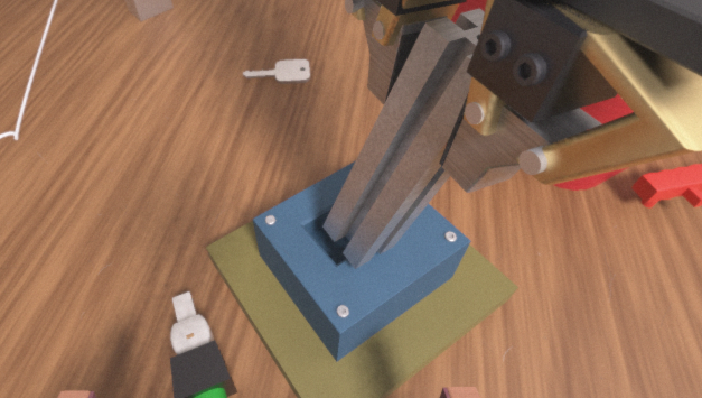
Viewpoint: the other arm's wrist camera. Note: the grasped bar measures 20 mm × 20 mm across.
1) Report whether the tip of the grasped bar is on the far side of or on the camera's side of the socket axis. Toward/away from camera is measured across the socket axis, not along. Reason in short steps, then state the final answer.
Tip at (358, 236), socket at (341, 229)
Gap along the axis ≈ 4.7 mm
Pushed straight in, it lands at (357, 243)
Its miss has a component of 11.3 px towards the camera
Scale that way ≈ 2.15 px/mm
Offset = 11.3 / 2.15 = 5.3 mm
Answer: Camera's side

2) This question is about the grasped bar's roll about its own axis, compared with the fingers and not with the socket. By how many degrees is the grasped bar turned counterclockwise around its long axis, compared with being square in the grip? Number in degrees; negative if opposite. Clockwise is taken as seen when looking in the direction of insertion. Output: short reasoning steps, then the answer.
Across its tip, its midline runs from (342, 216) to (375, 257)
Square in the fingers, that would run from (346, 215) to (370, 259)
So it's rolled about 12° counterclockwise
Answer: 12

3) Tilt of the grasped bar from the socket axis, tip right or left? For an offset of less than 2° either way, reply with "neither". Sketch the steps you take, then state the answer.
Tip at (358, 236)
50 mm back along its center line: (414, 150)
If it were straight, that would be at (371, 144)
The difference has a component of 43.8 px right
At about 3.52 px/mm, that's 43.8 / 3.52 = 12.4 mm
Its rear end leans asin(12.4 / 50) = 14° that way, so its tip points left
Answer: Left
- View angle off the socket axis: 33°
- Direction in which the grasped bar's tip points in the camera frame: [-0.18, 0.61, 0.77]
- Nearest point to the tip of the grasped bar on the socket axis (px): (341, 222)
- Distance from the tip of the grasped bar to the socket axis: 8.6 mm
